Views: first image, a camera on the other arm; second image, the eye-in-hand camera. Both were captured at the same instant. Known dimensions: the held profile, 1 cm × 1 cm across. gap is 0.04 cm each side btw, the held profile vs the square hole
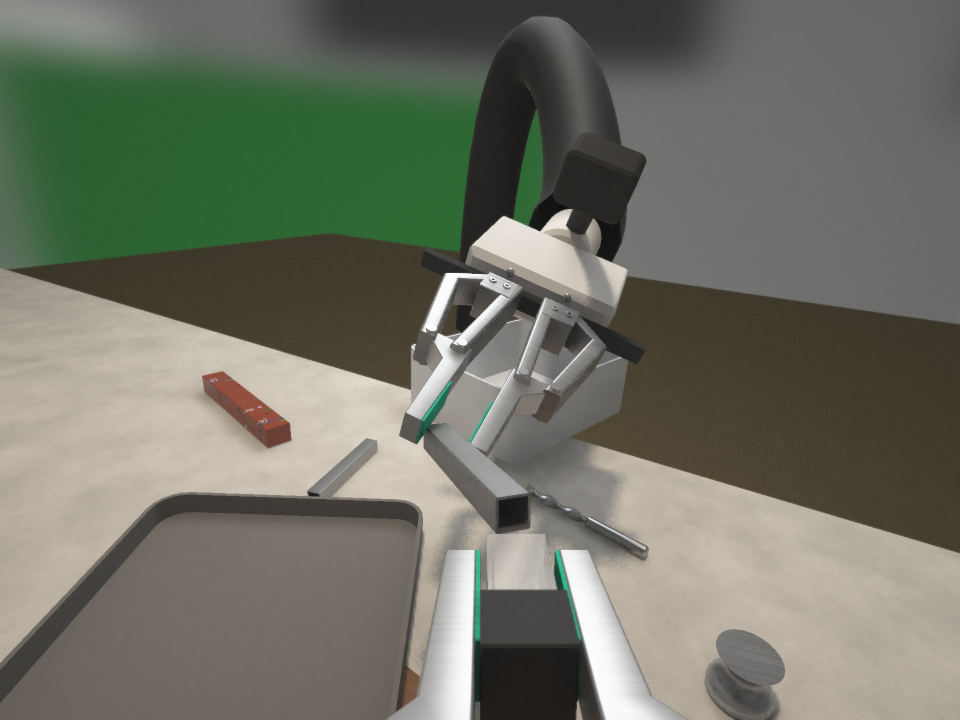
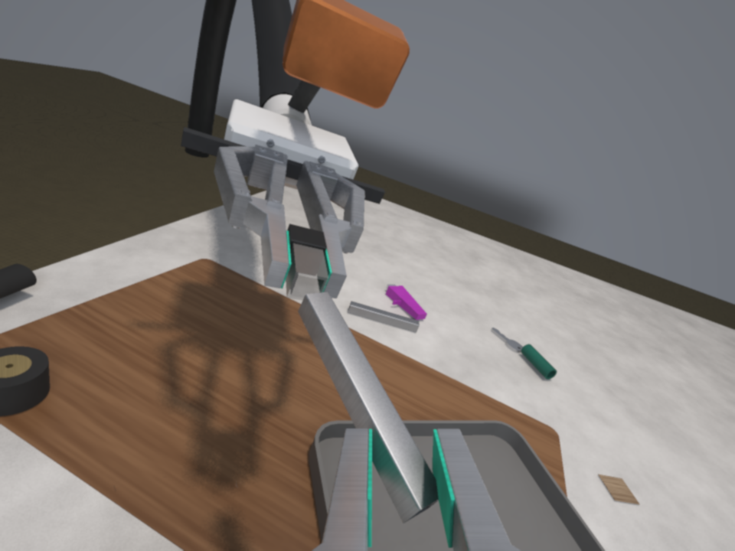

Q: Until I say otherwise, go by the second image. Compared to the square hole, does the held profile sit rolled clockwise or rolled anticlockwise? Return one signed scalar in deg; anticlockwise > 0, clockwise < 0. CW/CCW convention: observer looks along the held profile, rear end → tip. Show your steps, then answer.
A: Across its tip, its midline runs from (301, 303) to (324, 300)
Matched to the square hole, that would run from (301, 303) to (324, 301)
So it's rolled about 1° anticlockwise
Final answer: 1
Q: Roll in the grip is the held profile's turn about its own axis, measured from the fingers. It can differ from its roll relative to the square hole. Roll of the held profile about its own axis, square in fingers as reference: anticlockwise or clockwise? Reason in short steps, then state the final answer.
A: Across its tip, its midline runs from (301, 303) to (324, 300)
Square in the fingers, that would run from (300, 307) to (325, 296)
So it's rolled about 27° clockwise
Final answer: Clockwise
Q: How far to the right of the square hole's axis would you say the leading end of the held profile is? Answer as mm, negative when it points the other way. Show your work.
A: Tip at (313, 302), square hole at (307, 288)
Gap along the axis ≈ 13.7 mm
Pushed straight in, it lands at (310, 280)
Its miss has a component of 3.6 px to the right
Scale that way ≈ 2.5 px/mm
Offset = 3.6 / 2.5 = 1.4 mm
Final answer: 1.4
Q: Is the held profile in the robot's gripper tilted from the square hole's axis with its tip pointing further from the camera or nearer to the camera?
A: Nearer
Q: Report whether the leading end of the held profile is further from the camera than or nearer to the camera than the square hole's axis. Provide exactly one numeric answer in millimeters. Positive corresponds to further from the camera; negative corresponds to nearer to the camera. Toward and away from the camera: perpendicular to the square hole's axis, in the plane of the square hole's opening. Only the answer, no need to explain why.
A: -4.0
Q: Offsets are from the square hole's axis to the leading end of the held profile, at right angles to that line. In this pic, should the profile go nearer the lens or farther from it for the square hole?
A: Farther
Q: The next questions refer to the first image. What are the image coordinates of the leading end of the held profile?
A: (513, 513)
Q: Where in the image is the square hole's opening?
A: (515, 559)
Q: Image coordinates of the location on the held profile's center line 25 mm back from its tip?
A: (480, 480)
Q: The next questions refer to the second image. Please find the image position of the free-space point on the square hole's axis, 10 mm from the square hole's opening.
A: (309, 304)
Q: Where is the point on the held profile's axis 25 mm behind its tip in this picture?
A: (342, 355)
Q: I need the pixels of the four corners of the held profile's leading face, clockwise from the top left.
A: (305, 294), (329, 291), (320, 309), (297, 312)
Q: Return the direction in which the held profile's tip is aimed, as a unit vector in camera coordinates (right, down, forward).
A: [-0.47, -0.69, 0.55]
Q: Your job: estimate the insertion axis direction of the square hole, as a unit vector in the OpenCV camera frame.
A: [-0.20, -0.60, 0.77]
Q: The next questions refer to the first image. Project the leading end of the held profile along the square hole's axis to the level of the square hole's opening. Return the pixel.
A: (516, 543)
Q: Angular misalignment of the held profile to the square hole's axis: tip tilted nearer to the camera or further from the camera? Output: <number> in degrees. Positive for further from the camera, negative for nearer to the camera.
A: -3
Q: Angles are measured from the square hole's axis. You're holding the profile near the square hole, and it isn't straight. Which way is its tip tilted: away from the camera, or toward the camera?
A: toward
